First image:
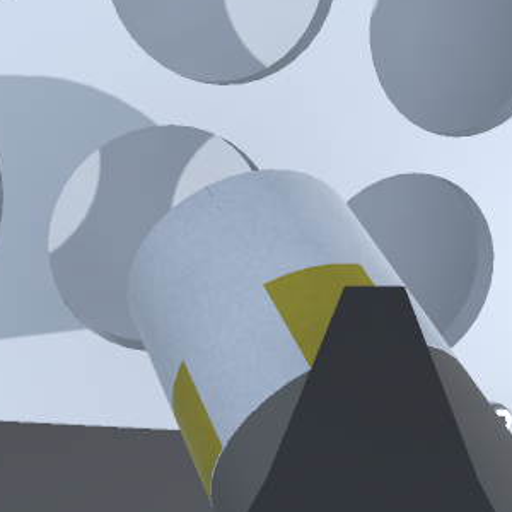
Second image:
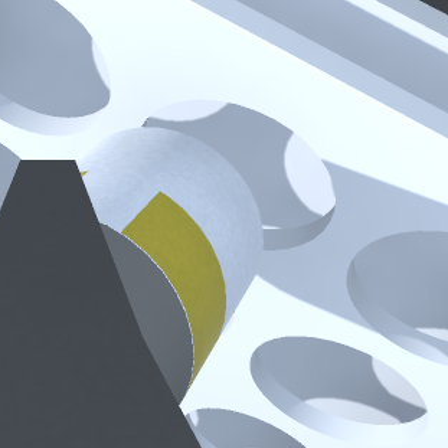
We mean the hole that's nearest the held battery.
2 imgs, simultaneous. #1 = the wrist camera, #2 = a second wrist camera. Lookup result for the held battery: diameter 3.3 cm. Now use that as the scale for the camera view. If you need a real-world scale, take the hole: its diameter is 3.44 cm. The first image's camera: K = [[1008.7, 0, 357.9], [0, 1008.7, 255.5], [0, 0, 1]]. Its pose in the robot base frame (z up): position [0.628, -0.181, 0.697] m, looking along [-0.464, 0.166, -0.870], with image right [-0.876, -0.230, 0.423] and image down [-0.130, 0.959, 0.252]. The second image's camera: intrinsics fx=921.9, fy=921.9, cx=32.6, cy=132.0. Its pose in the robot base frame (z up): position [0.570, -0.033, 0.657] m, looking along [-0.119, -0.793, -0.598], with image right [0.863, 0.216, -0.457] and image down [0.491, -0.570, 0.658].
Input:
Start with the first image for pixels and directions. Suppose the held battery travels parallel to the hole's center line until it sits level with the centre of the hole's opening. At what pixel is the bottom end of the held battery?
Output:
(212, 241)
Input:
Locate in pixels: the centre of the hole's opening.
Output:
(168, 241)
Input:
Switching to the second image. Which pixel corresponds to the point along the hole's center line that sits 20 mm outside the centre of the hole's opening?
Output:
(187, 268)
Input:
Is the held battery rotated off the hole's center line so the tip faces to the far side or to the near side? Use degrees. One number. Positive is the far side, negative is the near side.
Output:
23
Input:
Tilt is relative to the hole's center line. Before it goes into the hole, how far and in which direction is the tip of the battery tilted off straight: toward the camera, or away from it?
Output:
23° away from the camera
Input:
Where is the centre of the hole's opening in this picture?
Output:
(230, 179)
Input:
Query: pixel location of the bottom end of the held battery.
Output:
(160, 225)
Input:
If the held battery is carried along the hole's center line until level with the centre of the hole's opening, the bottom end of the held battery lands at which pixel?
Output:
(192, 162)
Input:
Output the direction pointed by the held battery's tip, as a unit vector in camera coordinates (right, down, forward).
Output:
[0.46, -0.31, 0.83]
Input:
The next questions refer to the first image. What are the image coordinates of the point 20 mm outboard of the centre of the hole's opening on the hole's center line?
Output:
(208, 278)
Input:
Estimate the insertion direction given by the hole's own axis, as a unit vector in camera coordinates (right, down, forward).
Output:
[-0.42, -0.25, 0.87]
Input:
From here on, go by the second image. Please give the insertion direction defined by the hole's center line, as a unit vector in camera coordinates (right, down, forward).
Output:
[0.46, -0.66, 0.60]
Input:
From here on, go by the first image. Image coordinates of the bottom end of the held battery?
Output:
(244, 267)
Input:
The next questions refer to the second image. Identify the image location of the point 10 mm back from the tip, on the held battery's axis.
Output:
(137, 251)
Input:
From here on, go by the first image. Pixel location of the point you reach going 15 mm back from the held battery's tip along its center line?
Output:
(285, 340)
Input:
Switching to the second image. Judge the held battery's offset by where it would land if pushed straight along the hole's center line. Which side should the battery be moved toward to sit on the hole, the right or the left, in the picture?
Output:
right
